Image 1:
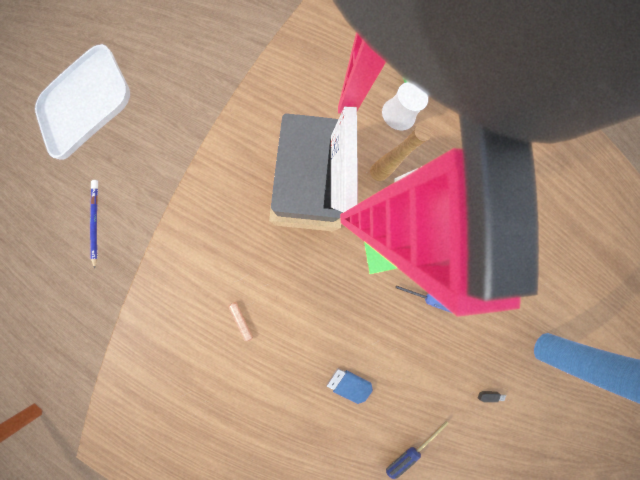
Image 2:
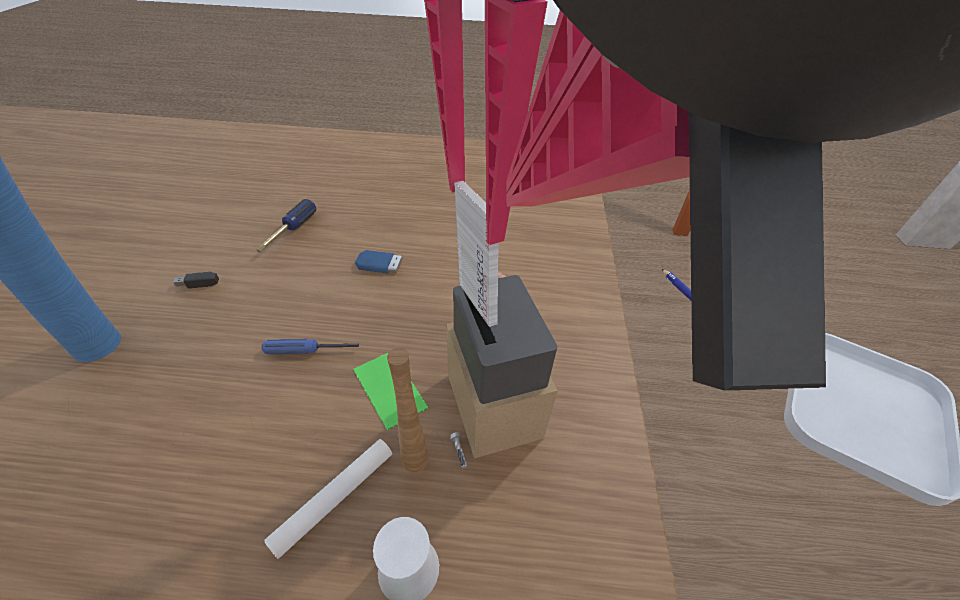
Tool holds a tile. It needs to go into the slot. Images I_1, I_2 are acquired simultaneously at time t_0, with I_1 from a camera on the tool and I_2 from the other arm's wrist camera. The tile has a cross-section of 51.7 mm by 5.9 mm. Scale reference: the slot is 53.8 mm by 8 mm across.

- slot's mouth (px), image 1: [332, 173]
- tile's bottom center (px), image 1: [335, 171]
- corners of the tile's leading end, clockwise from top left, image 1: [331, 135], [339, 135], [339, 207], [331, 207]
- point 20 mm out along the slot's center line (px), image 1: [335, 167]
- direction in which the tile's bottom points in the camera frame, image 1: [-0.05, -0.13, 0.99]
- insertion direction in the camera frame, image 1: [-0.06, 0.01, 1.00]
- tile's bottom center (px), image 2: [477, 303]
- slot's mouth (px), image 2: [479, 315]
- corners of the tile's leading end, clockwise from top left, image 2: [459, 284], [467, 282], [497, 324], [489, 326]
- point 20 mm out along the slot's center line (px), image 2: [479, 295]
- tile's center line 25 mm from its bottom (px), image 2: [476, 273]
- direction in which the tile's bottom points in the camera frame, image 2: [0.01, 0.79, 0.61]
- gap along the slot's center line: 11.4 mm
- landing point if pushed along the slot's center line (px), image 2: [477, 314]
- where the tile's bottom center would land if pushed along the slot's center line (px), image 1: [333, 174]
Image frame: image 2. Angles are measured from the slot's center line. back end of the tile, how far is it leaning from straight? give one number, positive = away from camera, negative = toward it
+7.8°
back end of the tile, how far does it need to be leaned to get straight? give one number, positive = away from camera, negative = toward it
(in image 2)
-7.8°
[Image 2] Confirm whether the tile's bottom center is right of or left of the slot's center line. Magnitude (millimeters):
1.5 mm left
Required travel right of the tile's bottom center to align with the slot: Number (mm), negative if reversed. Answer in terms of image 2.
1.5
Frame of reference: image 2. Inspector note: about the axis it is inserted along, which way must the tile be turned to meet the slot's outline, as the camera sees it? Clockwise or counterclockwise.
clockwise
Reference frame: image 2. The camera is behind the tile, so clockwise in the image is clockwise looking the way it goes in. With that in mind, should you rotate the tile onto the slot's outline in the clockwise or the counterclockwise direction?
Rotate it in the clockwise direction.
